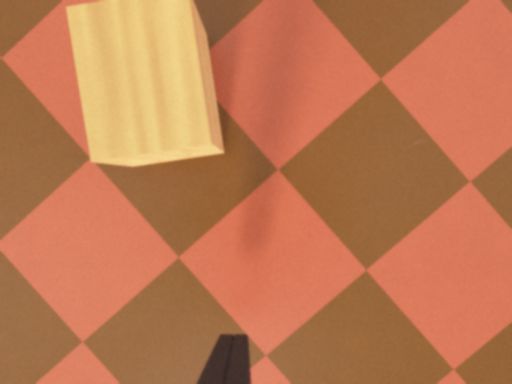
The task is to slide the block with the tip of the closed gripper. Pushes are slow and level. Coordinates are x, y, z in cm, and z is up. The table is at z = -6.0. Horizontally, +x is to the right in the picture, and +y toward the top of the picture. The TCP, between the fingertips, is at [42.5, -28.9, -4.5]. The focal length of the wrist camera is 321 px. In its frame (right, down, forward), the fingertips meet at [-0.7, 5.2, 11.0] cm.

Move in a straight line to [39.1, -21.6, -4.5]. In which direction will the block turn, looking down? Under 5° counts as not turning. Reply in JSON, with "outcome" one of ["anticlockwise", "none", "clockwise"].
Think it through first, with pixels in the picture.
The push goes from [234, 345] to [133, 130].
In the picture, it goes mostly up.
The center of mass is at [156, 90].
The push's line passes left of the center of mass.
Pushing up, left of the center of mass, turns it clockwise.
Answer: {"outcome": "clockwise"}
